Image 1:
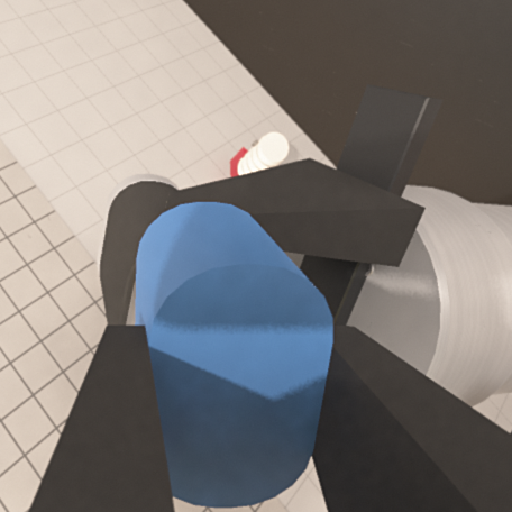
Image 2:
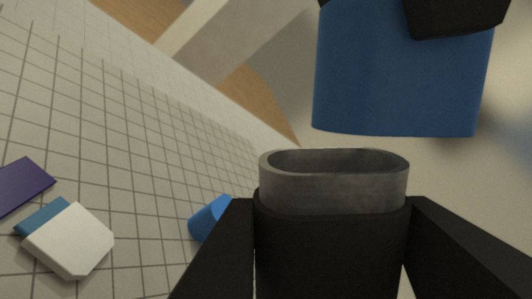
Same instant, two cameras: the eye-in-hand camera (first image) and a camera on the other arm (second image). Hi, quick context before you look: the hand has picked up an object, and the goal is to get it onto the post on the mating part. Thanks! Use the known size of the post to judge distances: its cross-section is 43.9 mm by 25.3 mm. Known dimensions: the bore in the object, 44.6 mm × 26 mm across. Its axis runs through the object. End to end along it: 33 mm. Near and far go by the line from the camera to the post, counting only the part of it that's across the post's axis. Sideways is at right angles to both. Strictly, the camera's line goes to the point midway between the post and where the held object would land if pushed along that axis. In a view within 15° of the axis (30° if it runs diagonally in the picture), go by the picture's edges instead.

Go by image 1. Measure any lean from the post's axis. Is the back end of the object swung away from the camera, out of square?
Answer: No

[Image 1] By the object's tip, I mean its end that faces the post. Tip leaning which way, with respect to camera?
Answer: Away from the camera.

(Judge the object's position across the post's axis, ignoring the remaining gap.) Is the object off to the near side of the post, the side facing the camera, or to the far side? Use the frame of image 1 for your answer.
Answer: near

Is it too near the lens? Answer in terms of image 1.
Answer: Yes

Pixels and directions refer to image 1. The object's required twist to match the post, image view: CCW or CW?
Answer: CW

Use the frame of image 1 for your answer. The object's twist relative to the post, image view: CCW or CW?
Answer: CCW

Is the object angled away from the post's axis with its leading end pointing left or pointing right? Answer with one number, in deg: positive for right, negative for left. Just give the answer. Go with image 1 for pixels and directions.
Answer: 3.1

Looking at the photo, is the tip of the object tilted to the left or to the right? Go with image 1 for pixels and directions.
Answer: To the right.

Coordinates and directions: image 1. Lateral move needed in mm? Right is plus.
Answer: -8 mm

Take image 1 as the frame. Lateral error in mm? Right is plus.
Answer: 8 mm

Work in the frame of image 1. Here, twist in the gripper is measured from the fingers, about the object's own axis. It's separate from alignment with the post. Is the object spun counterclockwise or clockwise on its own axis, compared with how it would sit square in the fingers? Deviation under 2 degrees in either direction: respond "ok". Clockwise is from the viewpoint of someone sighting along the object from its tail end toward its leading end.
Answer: ok
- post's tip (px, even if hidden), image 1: x=182, y=346
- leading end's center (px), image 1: x=198, y=302
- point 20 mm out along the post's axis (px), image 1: x=203, y=403
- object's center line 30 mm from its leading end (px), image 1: x=230, y=386
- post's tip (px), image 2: x=331, y=158
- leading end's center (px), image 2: x=388, y=130
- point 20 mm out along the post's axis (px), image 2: x=335, y=91
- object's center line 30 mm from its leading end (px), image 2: x=401, y=24
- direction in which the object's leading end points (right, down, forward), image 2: [-0.04, 0.98, 0.19]
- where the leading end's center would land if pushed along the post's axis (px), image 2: x=385, y=155
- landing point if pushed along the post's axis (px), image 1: x=190, y=285
